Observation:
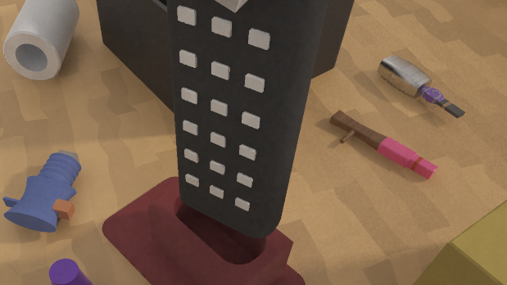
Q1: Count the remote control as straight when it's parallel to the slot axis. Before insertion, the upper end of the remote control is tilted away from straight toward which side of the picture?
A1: Left
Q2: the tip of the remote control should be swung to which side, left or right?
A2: left
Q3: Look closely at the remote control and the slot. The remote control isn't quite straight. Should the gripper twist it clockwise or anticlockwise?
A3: clockwise
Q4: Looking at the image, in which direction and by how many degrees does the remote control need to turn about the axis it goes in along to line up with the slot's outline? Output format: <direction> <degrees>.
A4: clockwise 14
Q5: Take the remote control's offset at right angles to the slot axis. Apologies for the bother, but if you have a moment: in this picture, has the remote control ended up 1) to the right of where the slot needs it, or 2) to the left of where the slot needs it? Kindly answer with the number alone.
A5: 1
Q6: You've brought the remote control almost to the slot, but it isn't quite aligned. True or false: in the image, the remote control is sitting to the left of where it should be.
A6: False
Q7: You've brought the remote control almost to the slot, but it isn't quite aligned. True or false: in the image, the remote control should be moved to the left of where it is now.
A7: True
